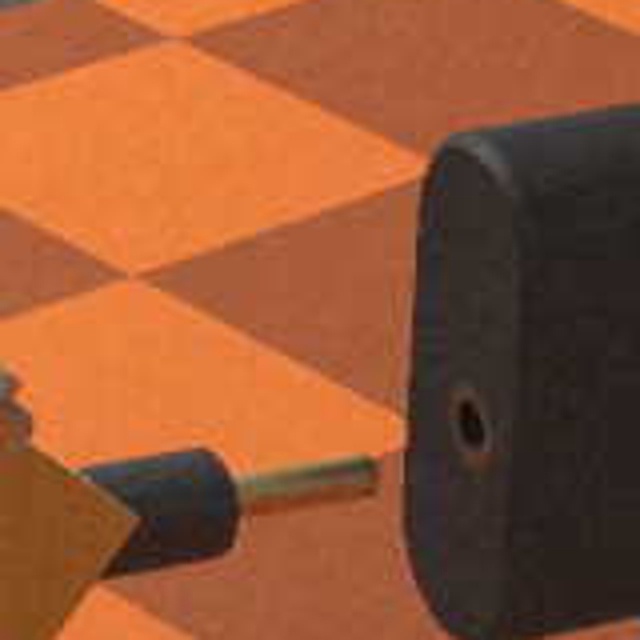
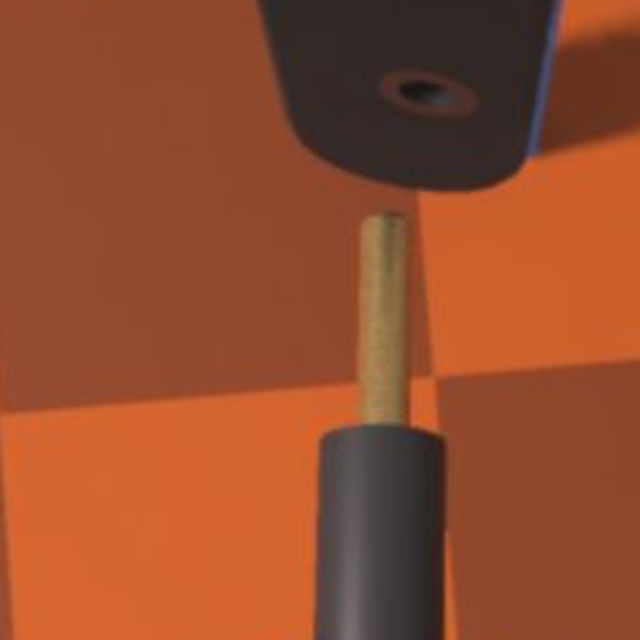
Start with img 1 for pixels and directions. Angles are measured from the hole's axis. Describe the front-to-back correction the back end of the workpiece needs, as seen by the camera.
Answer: Leaning away from the camera
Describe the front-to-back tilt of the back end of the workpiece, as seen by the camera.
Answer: Leaning toward the camera
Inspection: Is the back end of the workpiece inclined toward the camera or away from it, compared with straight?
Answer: The back end is inclined 12.2° toward the camera.
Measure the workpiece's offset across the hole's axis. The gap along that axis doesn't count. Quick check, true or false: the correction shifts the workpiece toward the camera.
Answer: True
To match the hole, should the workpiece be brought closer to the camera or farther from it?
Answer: Closer
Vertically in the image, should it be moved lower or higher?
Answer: Higher
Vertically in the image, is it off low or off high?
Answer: Low
